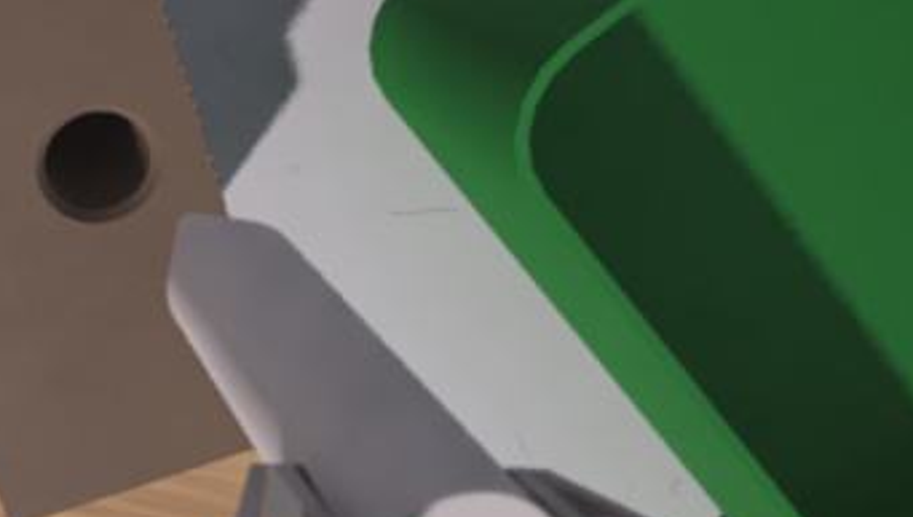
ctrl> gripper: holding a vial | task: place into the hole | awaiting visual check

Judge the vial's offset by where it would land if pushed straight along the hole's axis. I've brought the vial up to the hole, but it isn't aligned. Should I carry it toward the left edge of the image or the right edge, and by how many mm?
The left edge, 3.8 mm
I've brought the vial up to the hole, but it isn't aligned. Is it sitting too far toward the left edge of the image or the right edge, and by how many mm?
The right edge, 3.8 mm
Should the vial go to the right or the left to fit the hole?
It should go to the left.
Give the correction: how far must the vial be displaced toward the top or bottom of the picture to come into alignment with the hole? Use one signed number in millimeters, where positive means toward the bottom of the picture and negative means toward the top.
+5.2 mm
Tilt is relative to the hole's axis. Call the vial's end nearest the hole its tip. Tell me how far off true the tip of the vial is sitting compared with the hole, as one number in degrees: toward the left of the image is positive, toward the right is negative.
2°
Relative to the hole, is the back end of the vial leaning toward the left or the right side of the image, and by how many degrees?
Toward the right side, 2 degrees
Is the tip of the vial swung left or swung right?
It's swung left.
